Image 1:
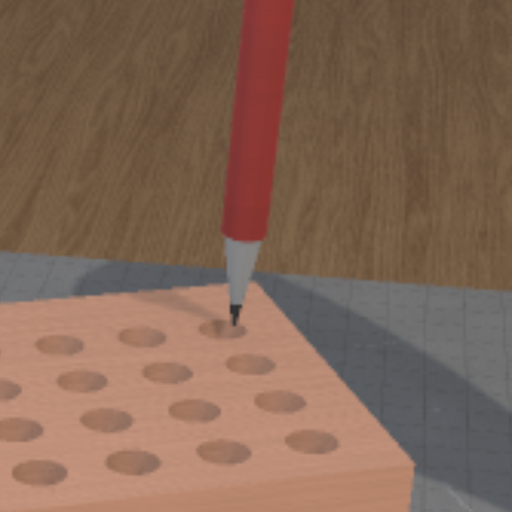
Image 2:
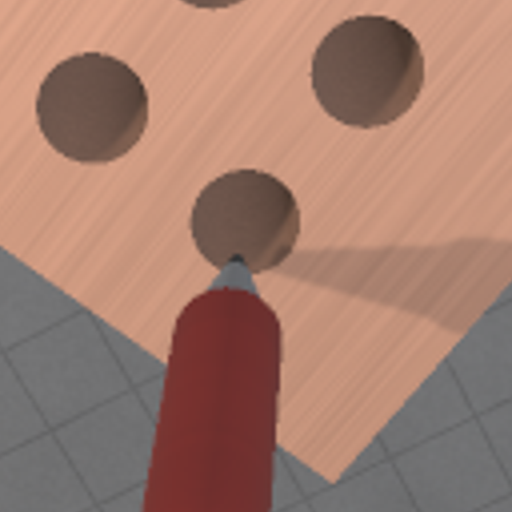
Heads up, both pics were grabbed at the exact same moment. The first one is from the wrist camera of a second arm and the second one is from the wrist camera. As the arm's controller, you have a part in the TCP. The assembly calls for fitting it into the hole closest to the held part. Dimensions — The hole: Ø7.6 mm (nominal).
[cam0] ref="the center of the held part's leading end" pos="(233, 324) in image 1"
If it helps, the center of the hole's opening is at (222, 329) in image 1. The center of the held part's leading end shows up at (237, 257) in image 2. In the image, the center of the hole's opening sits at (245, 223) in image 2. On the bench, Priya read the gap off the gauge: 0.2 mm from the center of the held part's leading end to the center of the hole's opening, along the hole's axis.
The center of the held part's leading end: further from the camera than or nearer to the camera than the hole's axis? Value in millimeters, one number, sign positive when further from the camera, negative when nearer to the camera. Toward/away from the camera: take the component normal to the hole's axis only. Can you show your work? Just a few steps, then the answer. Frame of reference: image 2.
Image 2: leading end at (237, 257), hole at (245, 223)
Image 1: leading end at (233, 324), hole at (222, 329)
Let g be the gap along the axis, d the offset away from image 2's camera, and s the offset to the right in image 2
s ≈ -0.7 mm
In image 2 it looks 2.3 mm out along the axis: 0.34 g + 0.94 d + 0.01 s = 2.3
In image 1 it looks 0.9 mm out along the axis: 0.92 g + 0.35 d + 0.18 s = 0.9
Solving: g = 0.2 mm, d = 2.4 mm
So: 2.4

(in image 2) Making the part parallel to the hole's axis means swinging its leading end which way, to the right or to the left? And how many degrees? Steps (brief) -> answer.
Leading end at (237, 257)
30 mm back along its center line: (216, 431)
If it were straight, that would be at (250, 444)
The difference has a component of 33.5 px to the left
At about 17.14 px/mm, that's 33.5 / 17.14 = 2.0 mm
Its tail end leans asin(2.0 / 30) = 4° that way, so its leading end points to the right
So: Left, 4°

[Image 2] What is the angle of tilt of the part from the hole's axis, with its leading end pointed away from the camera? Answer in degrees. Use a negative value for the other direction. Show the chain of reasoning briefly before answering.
Leading end at (237, 257)
30 mm back along its center line: (216, 431)
If it were straight, that would be at (250, 444)
The difference has a component of 14.3 px nearer to the camera
At about 15.72 px/mm, that's 14.3 / 15.72 = 0.9 mm
Its tail end leans asin(0.9 / 30) = 2° that way, so its leading end points further from the camera
So: 2
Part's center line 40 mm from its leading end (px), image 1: (261, 69)
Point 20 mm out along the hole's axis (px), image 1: (229, 204)
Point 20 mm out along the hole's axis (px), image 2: (254, 336)
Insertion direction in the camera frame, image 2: [0.01, -0.51, 0.86]
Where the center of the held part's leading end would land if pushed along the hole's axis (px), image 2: (237, 256)
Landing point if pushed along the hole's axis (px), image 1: (233, 325)
